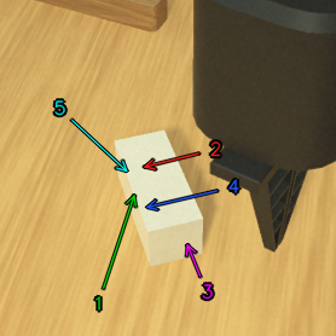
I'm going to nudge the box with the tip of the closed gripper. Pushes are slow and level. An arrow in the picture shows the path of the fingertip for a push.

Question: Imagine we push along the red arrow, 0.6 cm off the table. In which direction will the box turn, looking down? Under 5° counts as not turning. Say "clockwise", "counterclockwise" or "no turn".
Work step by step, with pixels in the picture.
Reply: The push goes from [198, 153] to [144, 166].
In the picture, it goes mostly left.
The center of mass is at [157, 196]. Projected to the push's height, it's at [158, 206].
The push's line passes above the center of mass.
Pushing left, above the center of mass, turns it counterclockwise.
Answer: counterclockwise
